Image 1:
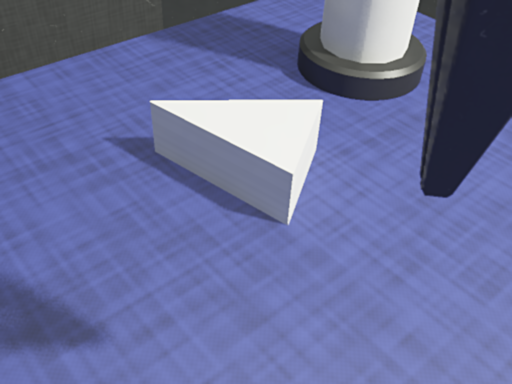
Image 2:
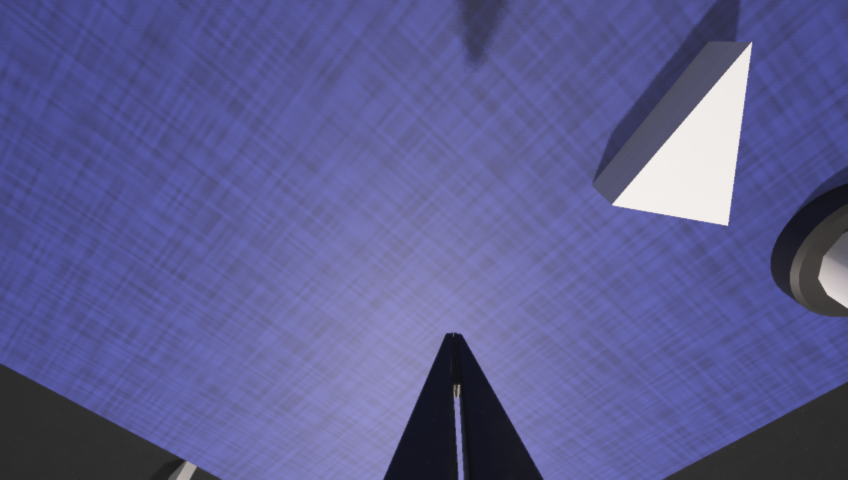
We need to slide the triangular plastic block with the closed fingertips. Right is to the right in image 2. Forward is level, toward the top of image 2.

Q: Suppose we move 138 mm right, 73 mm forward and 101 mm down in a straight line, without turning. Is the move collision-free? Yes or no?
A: No
